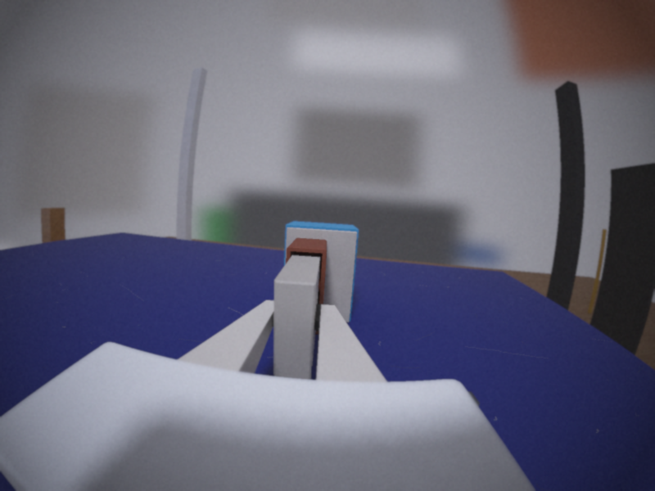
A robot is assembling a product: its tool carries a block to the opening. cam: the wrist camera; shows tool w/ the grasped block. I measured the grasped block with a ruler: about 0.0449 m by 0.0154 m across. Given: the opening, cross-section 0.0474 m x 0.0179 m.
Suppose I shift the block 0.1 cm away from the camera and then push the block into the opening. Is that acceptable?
No. That move goes the wrong way. Move the block 0.1 cm toward the camera. Then push it straight in.
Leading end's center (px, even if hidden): [304, 294]
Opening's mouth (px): [304, 293]
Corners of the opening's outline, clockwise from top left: [290, 251], [322, 253], [317, 331], [287, 329]
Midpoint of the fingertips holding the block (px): [300, 307]
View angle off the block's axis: 19 degrees
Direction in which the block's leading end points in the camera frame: [0.01, -0.13, 0.99]
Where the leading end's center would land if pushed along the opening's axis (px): [304, 294]
